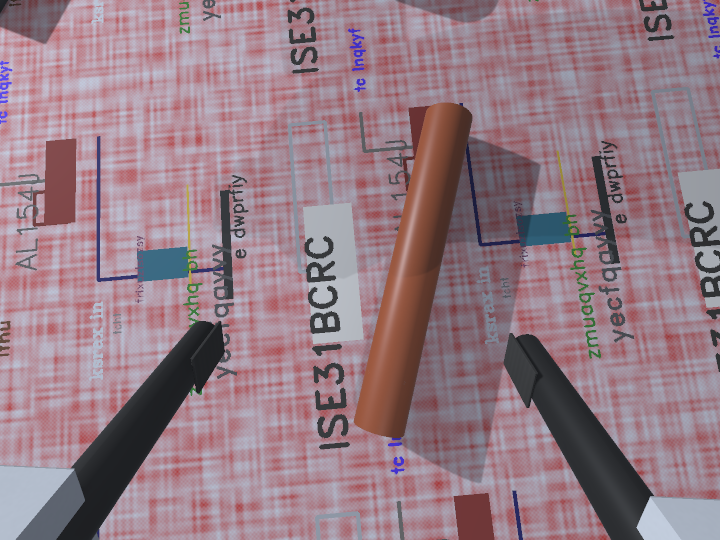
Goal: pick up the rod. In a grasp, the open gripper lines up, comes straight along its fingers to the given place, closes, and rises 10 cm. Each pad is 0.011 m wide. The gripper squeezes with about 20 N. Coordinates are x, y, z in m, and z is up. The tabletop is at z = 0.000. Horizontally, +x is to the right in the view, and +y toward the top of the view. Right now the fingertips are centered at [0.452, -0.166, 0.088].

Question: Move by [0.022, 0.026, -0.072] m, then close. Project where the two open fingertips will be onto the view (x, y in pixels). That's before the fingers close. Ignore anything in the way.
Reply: [323, 279] and [494, 286]

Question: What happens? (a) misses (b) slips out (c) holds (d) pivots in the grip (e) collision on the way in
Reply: c

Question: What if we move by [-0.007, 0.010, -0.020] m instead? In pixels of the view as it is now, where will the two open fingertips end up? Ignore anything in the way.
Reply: [224, 307] and [463, 317]

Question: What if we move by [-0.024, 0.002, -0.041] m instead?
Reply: [201, 328] and [409, 336]
